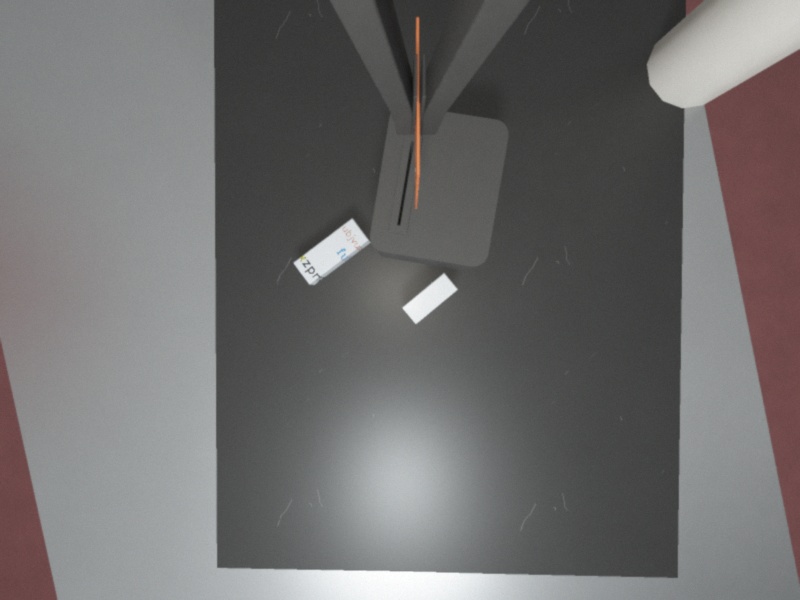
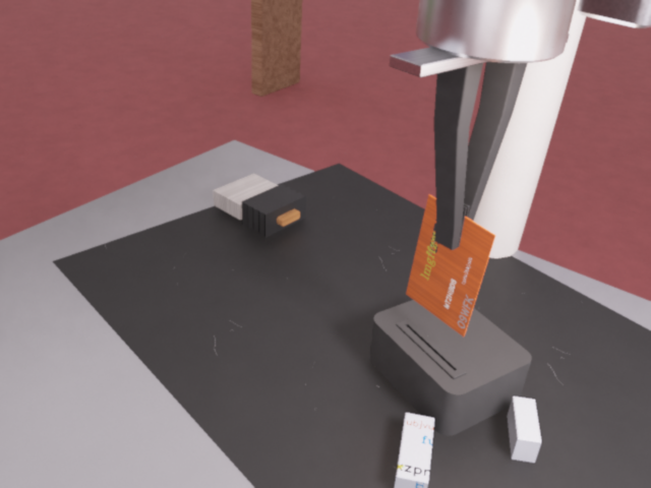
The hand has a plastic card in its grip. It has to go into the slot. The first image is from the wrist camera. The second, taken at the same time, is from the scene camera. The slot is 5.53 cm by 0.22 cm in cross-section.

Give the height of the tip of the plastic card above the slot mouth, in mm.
22
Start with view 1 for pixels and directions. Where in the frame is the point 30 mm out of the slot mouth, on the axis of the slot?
(405, 167)
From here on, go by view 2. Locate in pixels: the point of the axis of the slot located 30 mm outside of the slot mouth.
(436, 313)
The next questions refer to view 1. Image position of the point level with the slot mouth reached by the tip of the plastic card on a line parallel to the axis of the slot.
(415, 174)
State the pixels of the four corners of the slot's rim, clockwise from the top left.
(411, 141), (414, 141), (400, 225), (397, 224)
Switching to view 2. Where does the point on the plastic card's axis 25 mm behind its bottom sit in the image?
(441, 287)
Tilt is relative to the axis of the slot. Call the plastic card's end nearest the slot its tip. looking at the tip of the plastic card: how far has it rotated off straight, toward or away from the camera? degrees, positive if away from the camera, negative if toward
+3.0°
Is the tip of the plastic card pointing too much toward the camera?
No
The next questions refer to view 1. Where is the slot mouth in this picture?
(405, 183)
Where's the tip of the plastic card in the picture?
(415, 162)
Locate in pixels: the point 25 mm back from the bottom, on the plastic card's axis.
(416, 149)
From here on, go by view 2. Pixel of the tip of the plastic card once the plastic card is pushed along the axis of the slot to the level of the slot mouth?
(429, 338)
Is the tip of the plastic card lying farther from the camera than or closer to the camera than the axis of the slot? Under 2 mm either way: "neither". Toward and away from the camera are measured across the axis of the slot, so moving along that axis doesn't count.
farther
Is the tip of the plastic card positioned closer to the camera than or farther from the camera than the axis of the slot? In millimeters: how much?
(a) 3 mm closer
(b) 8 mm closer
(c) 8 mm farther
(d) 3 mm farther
c
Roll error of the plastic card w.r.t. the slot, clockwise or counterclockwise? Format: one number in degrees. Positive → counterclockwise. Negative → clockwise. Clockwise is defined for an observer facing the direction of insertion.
9.8
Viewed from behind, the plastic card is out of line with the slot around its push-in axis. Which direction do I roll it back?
Clockwise
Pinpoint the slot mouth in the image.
(429, 346)
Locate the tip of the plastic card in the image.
(434, 314)
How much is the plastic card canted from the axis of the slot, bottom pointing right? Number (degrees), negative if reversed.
-3.6
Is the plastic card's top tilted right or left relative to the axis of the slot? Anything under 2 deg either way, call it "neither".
right
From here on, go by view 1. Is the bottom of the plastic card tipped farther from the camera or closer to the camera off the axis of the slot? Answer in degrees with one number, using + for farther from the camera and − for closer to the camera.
4.6
